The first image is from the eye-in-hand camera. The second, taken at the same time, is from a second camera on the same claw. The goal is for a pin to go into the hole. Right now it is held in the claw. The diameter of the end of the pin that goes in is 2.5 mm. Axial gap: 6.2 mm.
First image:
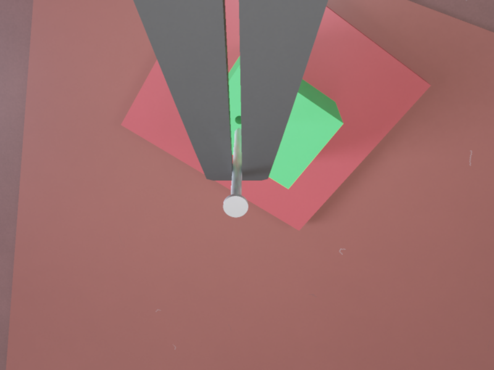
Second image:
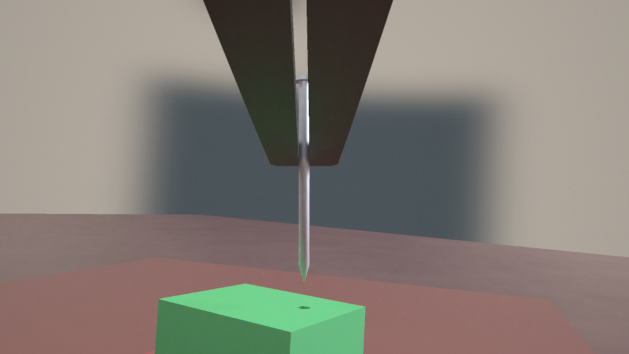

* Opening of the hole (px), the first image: [239, 120]
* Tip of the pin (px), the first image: [239, 128]
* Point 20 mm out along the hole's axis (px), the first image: [234, 144]
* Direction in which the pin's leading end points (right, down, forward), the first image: [0.00, -0.48, 0.88]
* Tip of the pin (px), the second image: [304, 280]
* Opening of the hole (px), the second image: [303, 307]
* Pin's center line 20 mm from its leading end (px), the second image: [304, 196]
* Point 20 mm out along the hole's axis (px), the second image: [308, 222]
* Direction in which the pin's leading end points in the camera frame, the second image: [0.00, 1.00, -0.04]
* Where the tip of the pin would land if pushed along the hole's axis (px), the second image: [302, 307]
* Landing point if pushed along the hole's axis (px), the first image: [240, 121]
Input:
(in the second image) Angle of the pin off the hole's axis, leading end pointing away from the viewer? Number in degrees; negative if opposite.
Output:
0.8
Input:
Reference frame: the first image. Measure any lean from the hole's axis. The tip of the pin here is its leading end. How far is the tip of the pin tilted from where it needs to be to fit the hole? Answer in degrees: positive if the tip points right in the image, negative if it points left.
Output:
-3.0°
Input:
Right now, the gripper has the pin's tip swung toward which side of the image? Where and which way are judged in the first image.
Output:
Left
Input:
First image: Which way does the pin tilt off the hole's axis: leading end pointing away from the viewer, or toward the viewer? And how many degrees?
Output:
1.4 deg away
